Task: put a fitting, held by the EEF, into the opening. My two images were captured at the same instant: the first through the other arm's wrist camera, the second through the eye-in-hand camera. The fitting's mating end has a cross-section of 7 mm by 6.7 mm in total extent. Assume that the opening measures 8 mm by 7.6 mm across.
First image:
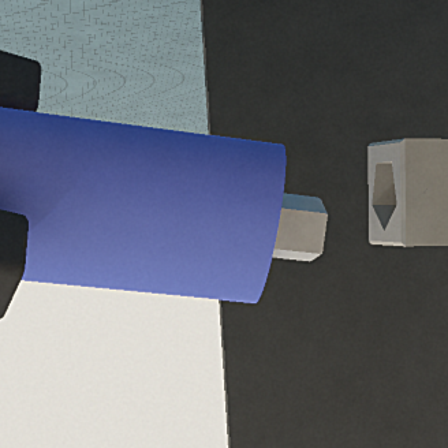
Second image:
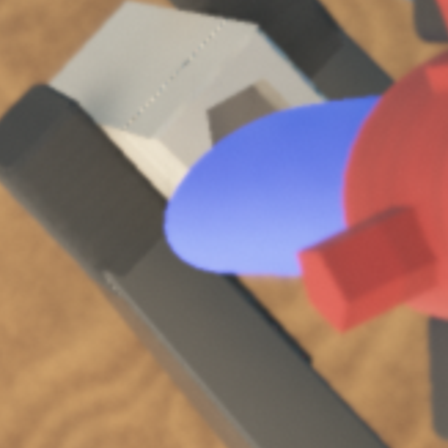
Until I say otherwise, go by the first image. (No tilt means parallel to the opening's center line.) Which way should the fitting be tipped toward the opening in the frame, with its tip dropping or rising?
rising

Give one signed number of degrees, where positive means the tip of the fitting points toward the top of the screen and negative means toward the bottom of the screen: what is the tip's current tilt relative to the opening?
-7.0

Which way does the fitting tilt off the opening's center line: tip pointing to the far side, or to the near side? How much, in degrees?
Near side, 3.7°

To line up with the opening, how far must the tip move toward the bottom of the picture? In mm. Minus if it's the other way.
-4.1

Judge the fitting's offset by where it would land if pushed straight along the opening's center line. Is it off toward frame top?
No

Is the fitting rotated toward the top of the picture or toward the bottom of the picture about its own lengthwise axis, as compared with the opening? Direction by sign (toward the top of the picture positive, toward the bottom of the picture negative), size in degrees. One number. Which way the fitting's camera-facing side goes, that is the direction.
-23.9

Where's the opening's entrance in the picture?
(384, 193)

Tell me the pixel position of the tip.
(319, 230)

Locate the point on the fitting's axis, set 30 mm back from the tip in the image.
(33, 198)

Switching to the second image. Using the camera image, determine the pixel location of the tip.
(253, 188)

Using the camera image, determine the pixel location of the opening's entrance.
(255, 134)

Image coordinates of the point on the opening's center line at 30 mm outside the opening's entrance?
(415, 182)

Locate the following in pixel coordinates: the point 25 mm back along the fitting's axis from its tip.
(402, 181)

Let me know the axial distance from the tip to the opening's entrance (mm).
7.6 mm

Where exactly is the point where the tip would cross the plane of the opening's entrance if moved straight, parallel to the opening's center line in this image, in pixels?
(218, 176)

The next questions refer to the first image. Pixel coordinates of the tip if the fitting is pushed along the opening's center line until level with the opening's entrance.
(384, 229)

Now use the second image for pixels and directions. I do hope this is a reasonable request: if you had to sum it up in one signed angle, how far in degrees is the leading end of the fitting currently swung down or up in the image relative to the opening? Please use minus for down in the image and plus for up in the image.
-7.9°

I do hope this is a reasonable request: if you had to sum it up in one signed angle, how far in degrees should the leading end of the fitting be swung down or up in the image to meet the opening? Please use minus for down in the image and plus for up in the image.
+7.9°
